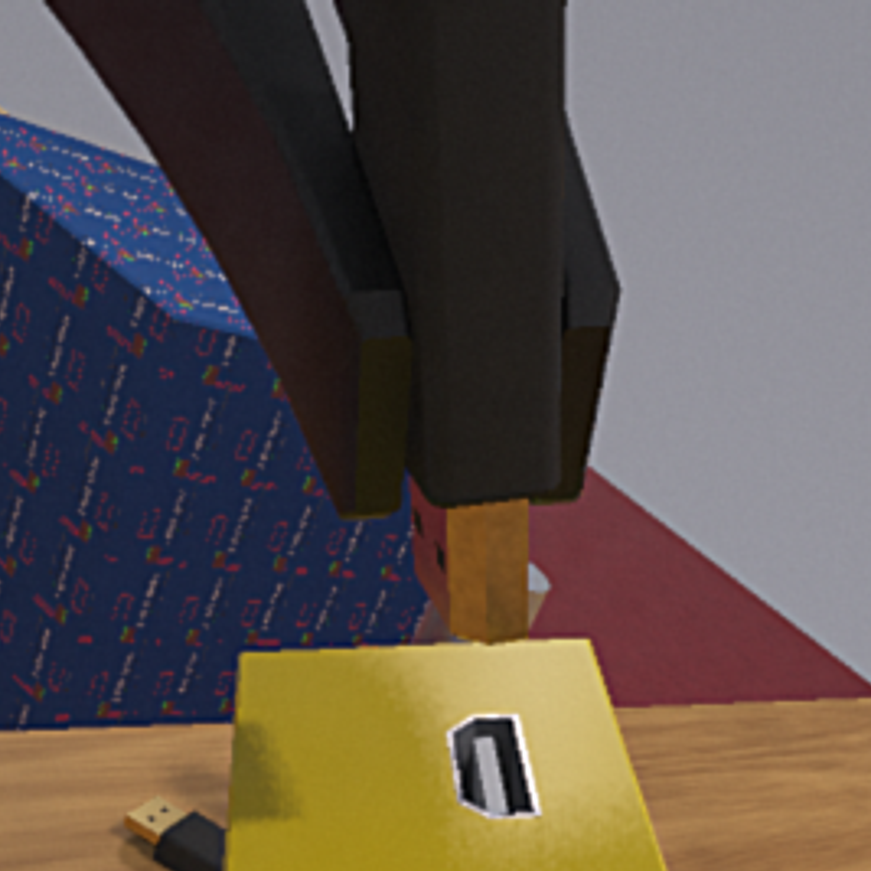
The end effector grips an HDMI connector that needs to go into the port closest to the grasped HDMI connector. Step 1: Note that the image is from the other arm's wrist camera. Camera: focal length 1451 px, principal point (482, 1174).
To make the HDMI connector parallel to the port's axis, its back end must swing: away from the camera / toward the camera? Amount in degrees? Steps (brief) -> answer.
Tip at (465, 601)
30 mm back along its center line: (448, 24)
If it were straight, that would be at (458, 22)
The difference has a component of 1.6 px toward the camera
At about 2.4 px/mm, that's 1.6 / 2.4 = 0.7 mm
Its back end leans asin(0.7 / 30) = 1° that way, so its tip points away from the camera
Answer: 1 degree away

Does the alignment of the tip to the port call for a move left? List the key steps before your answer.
Tip at (465, 601), port at (490, 764)
Gap along the axis ≈ 11.9 mm
Pushed straight in, it lands at (467, 766)
Its miss has a component of 23.3 px left
Scale that way ≈ 13.96 px/mm
Offset = 23.3 / 13.96 = 1.7 mm
Answer: no

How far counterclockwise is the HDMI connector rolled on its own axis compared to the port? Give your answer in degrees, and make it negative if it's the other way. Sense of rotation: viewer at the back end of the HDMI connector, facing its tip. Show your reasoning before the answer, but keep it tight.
Across its tip, its midline runs from (432, 605) to (498, 596)
Matched to the port, that would run from (431, 603) to (499, 599)
So it's rolled about 10° counterclockwise
Answer: 10
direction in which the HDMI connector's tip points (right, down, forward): [0.02, 0.70, 0.71]
